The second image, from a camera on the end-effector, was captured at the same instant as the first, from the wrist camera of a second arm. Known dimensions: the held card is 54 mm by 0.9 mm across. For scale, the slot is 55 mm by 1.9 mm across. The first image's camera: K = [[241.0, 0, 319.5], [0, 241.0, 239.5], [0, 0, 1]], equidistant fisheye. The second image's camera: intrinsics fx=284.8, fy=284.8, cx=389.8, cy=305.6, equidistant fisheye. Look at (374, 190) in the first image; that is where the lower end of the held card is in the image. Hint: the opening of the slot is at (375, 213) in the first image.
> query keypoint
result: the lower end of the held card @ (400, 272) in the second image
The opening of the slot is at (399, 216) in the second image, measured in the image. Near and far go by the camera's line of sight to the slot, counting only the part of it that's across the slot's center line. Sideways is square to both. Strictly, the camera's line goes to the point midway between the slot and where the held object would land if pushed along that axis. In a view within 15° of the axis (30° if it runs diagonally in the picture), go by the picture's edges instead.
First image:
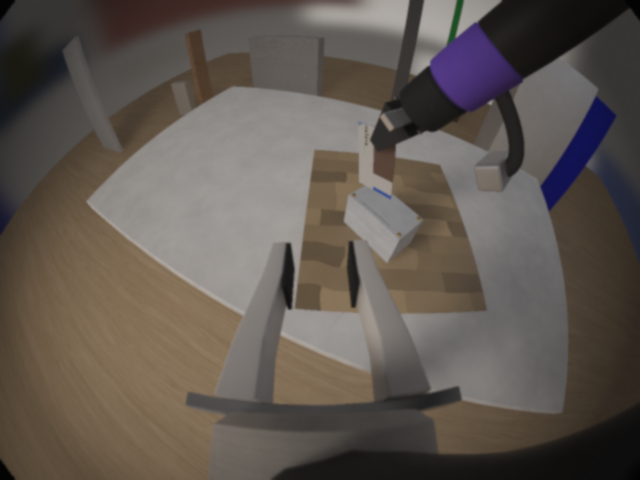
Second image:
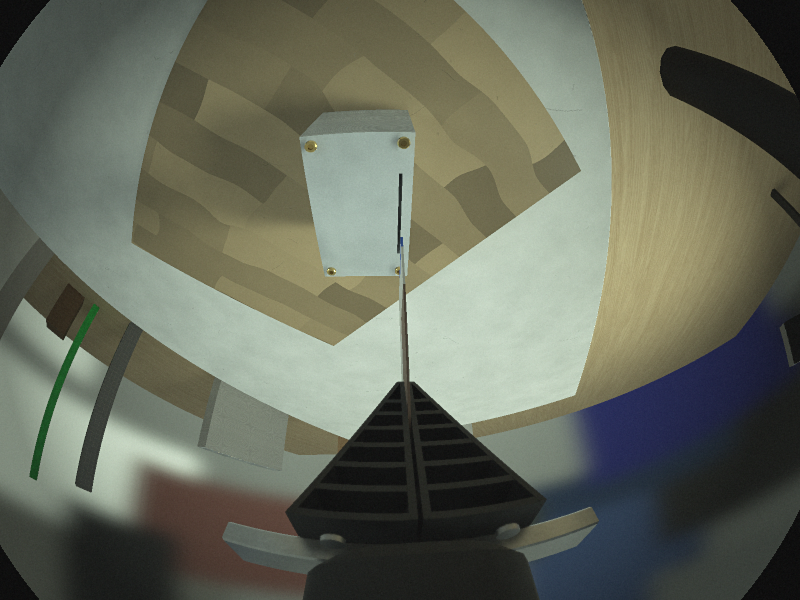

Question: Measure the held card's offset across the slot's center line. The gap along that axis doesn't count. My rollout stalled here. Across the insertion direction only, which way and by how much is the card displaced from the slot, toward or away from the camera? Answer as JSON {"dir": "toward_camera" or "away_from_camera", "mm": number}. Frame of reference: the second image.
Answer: {"dir": "away_from_camera", "mm": 12}
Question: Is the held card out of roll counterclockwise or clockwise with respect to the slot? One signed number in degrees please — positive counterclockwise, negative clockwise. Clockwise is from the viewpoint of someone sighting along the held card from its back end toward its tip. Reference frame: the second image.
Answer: +1
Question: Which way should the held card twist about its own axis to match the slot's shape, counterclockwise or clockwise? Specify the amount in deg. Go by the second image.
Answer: clockwise, 1°
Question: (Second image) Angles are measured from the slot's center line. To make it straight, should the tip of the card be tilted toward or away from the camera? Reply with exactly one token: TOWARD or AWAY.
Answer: AWAY
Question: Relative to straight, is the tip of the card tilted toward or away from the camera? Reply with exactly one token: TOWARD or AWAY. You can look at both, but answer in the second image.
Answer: TOWARD
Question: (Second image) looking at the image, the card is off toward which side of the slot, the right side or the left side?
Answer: the left side
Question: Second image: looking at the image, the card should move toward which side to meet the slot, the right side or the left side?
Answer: the right side
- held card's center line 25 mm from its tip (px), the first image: (375, 173)
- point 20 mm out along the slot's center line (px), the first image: (378, 203)
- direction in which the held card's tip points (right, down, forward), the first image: [0.10, 0.68, 0.73]
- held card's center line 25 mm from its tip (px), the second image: (402, 316)
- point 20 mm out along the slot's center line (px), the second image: (400, 237)
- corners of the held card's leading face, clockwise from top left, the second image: (400, 238), (402, 238), (400, 297), (398, 297)
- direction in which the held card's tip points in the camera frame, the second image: [-0.02, -0.88, 0.48]
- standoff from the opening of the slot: 34 mm
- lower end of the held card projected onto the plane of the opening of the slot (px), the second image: (398, 233)
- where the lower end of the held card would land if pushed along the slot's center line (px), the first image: (369, 207)
